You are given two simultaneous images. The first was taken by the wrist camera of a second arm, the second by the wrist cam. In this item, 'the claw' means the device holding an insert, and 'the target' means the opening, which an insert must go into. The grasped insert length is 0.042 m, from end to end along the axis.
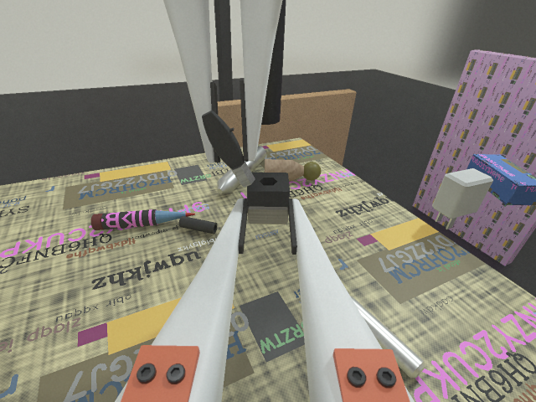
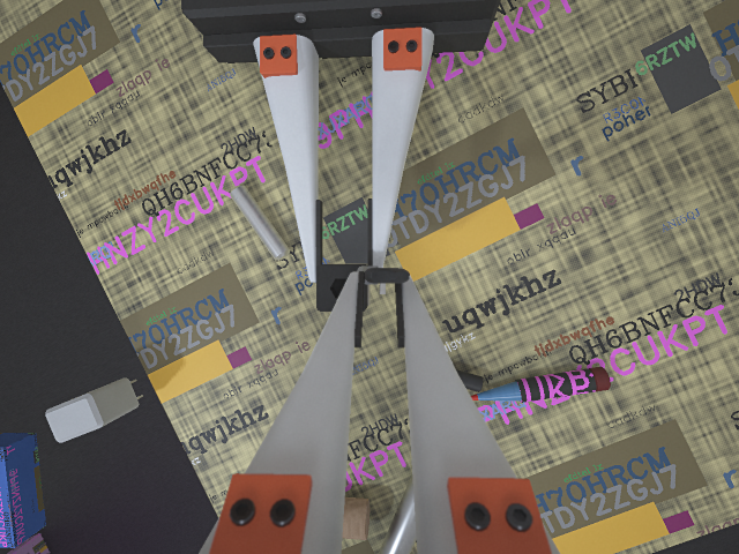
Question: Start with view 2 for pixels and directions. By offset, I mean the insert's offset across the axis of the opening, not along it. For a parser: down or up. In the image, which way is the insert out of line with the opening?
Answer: up
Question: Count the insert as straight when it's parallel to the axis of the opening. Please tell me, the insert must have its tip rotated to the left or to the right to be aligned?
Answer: To the right.
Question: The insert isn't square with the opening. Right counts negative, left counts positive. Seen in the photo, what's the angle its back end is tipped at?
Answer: -25.6°
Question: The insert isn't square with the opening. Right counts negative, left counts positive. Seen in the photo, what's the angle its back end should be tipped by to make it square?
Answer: 25.6°
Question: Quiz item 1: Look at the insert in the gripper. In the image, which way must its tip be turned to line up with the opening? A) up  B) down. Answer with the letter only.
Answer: A
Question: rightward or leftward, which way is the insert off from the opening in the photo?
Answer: rightward
